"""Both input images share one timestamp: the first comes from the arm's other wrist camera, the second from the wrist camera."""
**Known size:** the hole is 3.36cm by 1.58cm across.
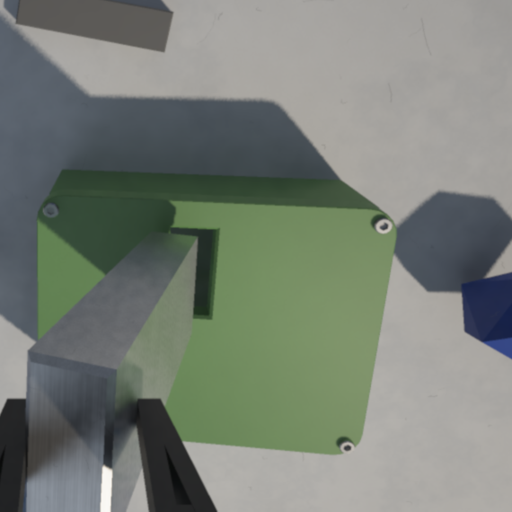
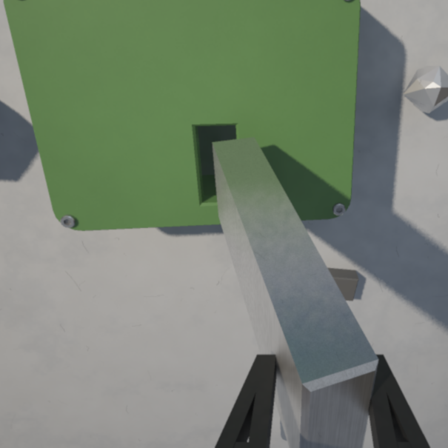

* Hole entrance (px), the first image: x=190, y=273
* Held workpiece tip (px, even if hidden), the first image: x=172, y=281
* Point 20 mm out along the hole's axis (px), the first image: x=196, y=300
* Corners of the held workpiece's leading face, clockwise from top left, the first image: x=155, y=234, x=194, y=239, x=188, y=327, x=150, y=321
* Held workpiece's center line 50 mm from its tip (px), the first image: x=137, y=338
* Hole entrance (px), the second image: x=218, y=166
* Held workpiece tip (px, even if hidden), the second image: x=235, y=176
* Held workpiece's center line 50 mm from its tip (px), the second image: x=269, y=261
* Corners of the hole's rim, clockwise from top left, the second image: x=194, y=126, x=235, y=125, x=240, y=202, x=201, y=204
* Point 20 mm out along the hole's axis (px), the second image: x=213, y=186
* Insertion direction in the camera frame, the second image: [-0.11, -0.37, 0.92]
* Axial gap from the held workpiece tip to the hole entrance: 9 mm
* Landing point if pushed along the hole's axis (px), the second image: x=236, y=167
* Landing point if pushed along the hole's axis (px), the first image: x=170, y=269
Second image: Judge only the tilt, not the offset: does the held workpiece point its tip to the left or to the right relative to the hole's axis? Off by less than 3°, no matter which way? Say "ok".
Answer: Left
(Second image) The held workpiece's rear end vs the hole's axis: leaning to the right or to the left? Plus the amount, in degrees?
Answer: Right, 16°
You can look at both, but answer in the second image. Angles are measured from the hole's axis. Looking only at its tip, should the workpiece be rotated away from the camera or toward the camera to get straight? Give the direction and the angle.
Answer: Away from the camera, 5°
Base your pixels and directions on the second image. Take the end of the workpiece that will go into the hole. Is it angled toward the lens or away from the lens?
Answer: Toward the lens
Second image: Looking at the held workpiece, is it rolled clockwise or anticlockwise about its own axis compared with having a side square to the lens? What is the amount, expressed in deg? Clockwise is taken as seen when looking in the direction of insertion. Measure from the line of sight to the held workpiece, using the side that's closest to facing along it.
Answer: Clockwise, 16°
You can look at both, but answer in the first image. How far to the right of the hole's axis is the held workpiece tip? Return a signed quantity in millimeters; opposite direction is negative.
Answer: -7
